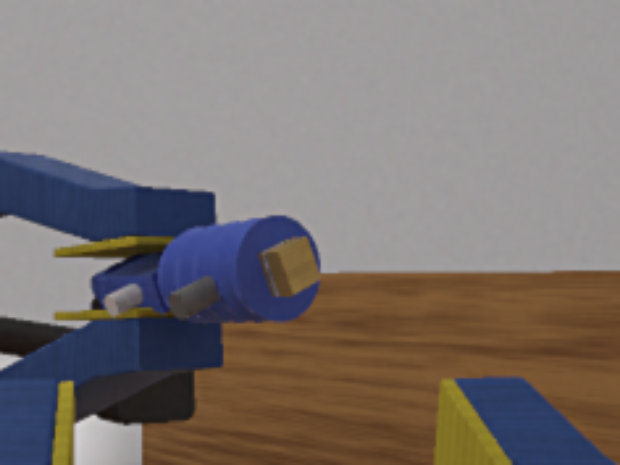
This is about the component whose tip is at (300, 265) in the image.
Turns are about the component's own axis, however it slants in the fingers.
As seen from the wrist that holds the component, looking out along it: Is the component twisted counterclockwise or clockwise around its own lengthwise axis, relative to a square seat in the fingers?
Clockwise

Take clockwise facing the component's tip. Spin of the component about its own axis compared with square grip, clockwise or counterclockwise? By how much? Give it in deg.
Counterclockwise, 21.4 degrees
